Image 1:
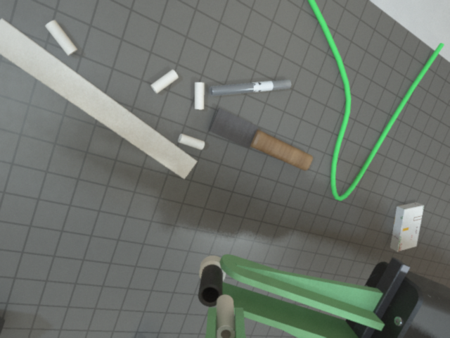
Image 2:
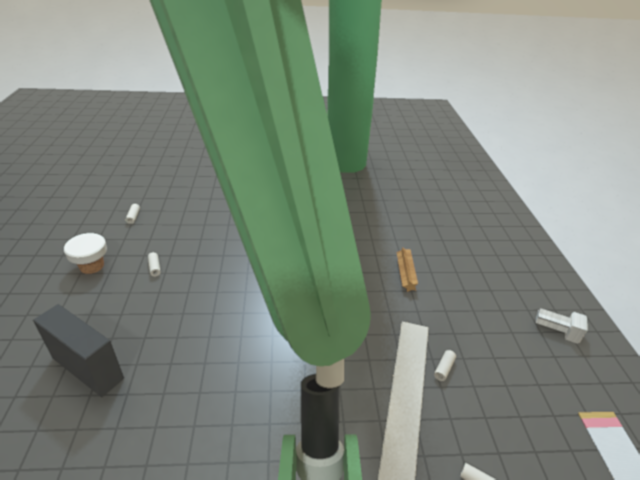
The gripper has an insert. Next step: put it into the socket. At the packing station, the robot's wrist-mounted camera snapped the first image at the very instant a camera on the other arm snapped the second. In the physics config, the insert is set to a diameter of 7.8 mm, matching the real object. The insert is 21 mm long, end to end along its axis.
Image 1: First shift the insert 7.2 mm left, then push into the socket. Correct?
Not yet. Swing the insert's rear end 2° toward the camera, pivoting on its tip. Then make that move, and push it straight in.
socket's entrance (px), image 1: (210, 295)
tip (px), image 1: (225, 302)
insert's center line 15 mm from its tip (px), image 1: (225, 323)
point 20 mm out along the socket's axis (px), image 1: (207, 321)
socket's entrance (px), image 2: (319, 383)
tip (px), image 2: (330, 379)
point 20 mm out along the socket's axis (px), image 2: (319, 321)
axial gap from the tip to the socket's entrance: 5.5 mm
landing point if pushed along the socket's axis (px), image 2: (330, 396)
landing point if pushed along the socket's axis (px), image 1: (225, 295)
